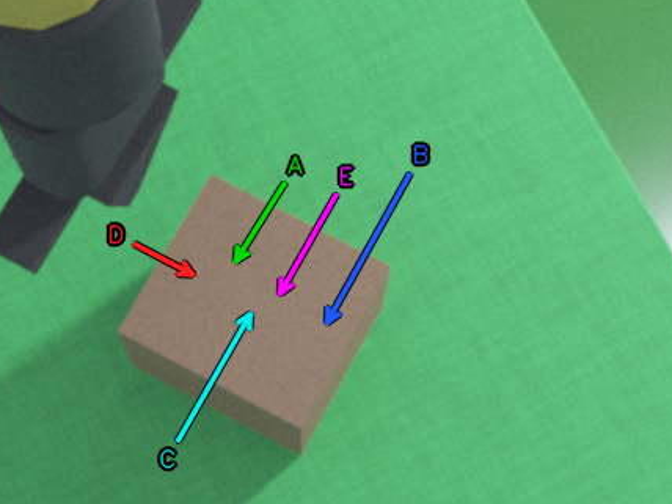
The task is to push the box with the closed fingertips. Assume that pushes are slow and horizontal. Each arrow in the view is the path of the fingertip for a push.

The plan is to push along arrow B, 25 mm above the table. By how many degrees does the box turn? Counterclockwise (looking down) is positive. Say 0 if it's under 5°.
-19
